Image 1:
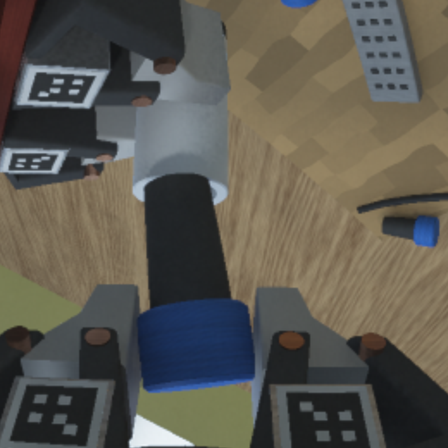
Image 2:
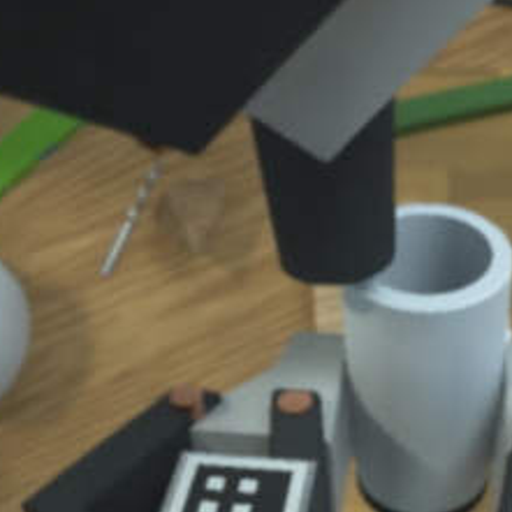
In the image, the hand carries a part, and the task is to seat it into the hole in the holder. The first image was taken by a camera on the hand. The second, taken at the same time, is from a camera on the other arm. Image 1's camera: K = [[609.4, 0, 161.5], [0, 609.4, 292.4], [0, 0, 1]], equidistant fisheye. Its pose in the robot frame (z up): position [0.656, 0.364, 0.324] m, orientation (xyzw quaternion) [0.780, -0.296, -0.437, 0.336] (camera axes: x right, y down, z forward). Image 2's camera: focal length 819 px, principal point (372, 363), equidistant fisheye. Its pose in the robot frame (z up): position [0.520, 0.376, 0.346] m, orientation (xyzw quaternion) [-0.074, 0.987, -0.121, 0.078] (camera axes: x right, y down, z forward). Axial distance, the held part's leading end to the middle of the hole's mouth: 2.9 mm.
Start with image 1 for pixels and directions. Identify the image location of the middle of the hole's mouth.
(180, 193)
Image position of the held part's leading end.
(176, 186)
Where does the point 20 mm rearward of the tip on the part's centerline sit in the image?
(187, 273)
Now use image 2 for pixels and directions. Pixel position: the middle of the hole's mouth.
(426, 251)
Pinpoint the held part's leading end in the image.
(337, 255)
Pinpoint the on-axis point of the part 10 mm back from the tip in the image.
(329, 183)
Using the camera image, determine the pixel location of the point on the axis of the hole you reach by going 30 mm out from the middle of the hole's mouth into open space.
(427, 40)
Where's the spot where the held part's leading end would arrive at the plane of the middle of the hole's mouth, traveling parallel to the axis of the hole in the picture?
(338, 273)
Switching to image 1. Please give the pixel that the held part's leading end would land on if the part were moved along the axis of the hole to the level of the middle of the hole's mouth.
(176, 174)
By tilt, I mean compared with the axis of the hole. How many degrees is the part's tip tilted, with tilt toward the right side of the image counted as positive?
-8°
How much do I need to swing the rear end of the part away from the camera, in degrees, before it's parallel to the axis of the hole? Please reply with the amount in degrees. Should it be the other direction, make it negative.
0
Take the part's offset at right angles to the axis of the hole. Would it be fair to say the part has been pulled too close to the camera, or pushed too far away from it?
pulled
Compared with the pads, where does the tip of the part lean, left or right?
left
